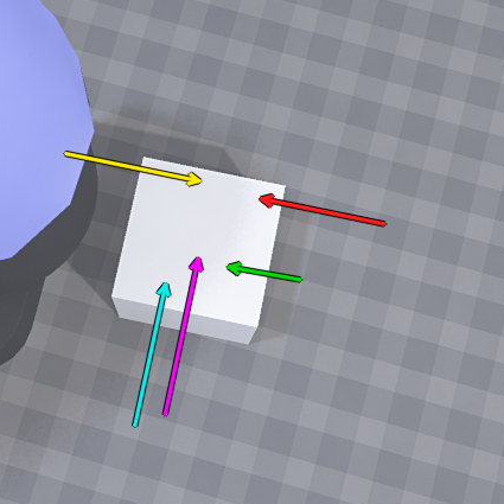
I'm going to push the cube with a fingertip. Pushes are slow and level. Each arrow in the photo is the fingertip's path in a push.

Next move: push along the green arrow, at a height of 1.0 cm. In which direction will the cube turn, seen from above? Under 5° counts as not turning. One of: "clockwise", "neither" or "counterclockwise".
neither
